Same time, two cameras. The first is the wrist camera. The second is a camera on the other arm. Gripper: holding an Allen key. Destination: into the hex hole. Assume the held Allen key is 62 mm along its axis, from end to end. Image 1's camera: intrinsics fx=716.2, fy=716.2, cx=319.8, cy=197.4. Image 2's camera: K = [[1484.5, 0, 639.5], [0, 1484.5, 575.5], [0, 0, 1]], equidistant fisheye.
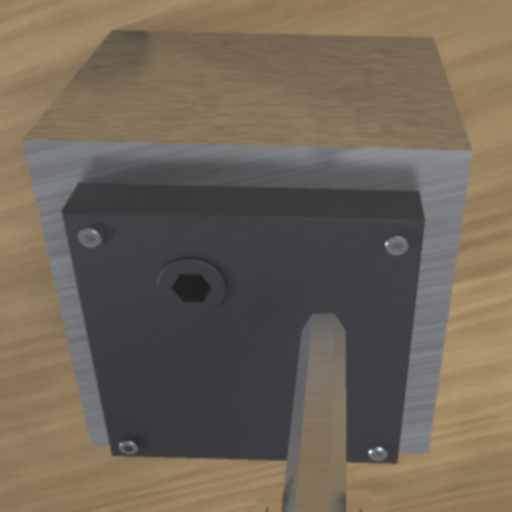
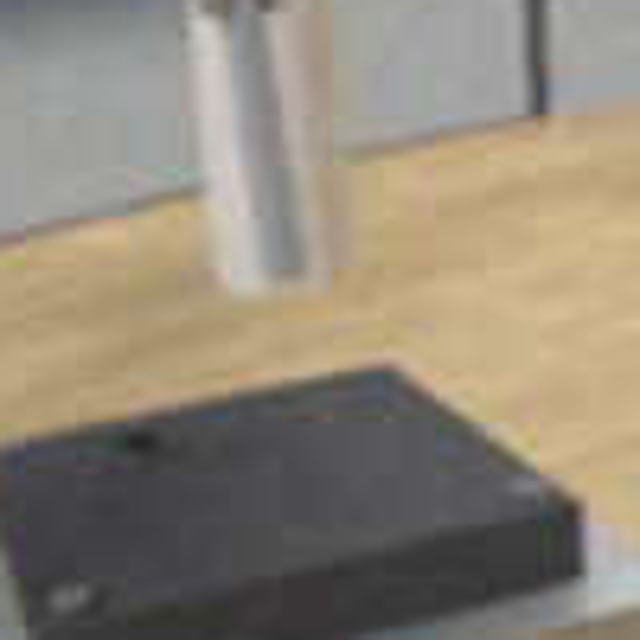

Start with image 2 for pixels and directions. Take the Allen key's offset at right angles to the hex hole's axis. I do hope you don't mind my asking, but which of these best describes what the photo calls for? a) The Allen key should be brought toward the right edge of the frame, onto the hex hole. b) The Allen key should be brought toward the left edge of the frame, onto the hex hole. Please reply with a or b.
b
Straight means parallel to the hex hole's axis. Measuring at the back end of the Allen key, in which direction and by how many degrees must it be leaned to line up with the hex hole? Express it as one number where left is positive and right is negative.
-4°
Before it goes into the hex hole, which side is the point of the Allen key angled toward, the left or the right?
It's angled toward the right.
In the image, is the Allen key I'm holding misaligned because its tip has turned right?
Yes
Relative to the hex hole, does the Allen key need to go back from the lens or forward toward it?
Forward toward the lens, 12 mm.
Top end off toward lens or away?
away
